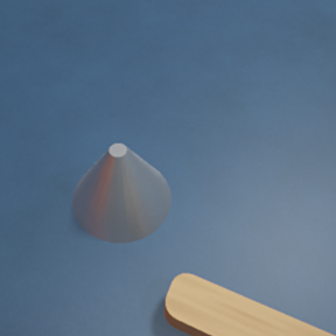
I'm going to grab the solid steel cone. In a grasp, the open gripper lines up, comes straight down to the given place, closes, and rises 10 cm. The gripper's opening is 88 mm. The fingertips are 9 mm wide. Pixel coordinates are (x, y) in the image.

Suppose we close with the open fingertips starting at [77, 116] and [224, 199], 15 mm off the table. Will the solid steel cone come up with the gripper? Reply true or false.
false
